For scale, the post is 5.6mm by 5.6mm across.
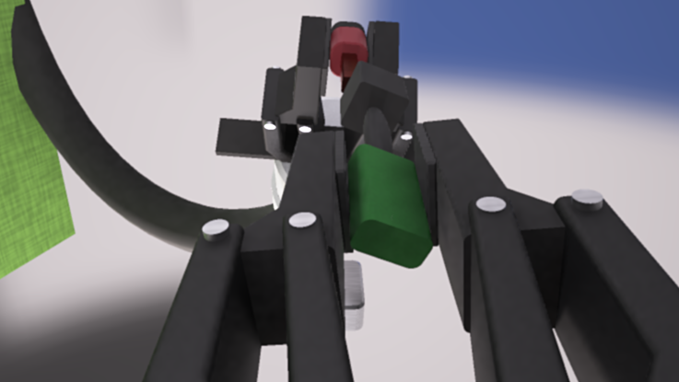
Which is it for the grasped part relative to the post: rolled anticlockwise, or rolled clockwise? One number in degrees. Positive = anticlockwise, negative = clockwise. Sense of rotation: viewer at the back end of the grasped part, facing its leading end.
-18

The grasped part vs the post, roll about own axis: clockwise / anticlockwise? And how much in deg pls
Clockwise, 18°

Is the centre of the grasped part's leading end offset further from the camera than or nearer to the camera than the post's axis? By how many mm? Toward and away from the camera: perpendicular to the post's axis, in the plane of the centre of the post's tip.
Further, 2 mm

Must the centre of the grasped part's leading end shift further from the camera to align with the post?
No

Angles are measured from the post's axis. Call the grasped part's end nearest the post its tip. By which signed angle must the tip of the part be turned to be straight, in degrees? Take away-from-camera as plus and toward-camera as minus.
+2°

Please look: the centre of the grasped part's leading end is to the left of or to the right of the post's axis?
Right

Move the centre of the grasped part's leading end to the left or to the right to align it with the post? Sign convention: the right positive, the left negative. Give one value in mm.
-6

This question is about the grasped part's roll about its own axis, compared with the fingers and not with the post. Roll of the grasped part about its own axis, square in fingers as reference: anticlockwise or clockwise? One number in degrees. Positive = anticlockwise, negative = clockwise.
-29

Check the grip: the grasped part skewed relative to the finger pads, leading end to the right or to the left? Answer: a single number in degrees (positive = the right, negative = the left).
0
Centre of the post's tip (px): [350, 85]
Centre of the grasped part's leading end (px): [371, 89]
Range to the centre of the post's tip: 18.0 cm
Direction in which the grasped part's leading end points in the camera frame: [0.05, -0.54, 0.84]
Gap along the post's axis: 1 mm
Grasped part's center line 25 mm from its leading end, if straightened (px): [376, 124]
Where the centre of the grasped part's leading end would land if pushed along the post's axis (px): [371, 88]
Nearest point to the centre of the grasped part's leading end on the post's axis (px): [350, 86]
